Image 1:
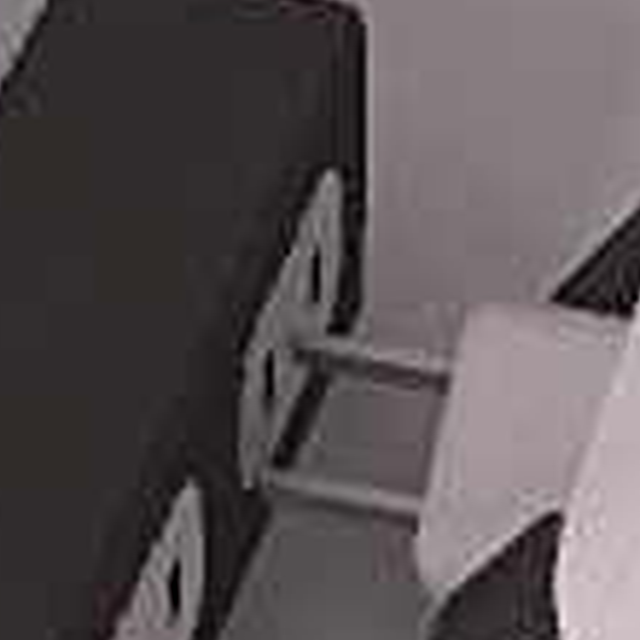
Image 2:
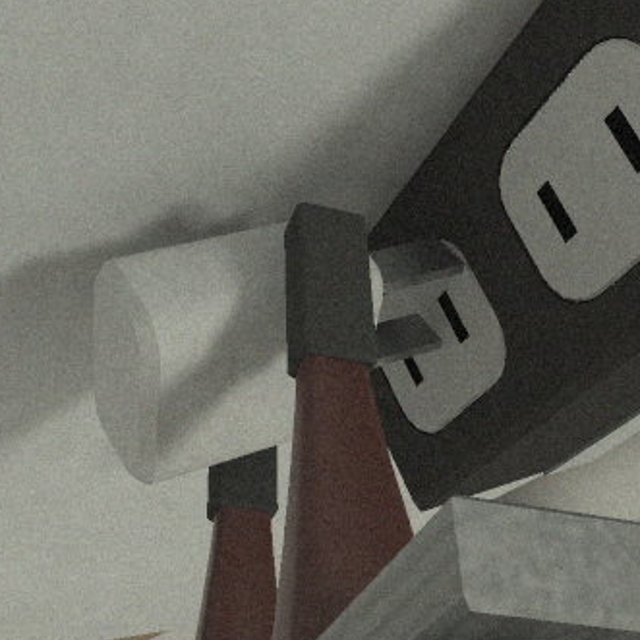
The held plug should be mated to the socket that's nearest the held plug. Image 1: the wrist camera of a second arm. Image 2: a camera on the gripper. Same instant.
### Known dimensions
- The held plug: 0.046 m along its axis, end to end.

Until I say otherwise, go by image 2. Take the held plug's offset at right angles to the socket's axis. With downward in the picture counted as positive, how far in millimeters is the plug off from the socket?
-5.9 mm
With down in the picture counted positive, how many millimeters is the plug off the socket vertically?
-5.9 mm
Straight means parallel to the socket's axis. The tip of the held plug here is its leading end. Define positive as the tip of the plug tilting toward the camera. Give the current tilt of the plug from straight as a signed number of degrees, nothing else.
2.7
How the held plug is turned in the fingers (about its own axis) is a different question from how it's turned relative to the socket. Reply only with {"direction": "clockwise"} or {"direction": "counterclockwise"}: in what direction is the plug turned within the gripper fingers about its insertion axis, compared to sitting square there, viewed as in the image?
{"direction": "counterclockwise"}
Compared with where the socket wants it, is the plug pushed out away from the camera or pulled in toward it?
Pulled in
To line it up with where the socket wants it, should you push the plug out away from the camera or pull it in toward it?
Push out
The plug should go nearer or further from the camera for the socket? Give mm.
Further, 5.1 mm.
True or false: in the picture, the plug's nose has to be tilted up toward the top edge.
False
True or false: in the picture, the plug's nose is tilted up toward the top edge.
True
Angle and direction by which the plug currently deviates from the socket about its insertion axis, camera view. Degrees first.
23.0° counterclockwise
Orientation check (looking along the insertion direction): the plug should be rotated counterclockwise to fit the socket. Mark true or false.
False
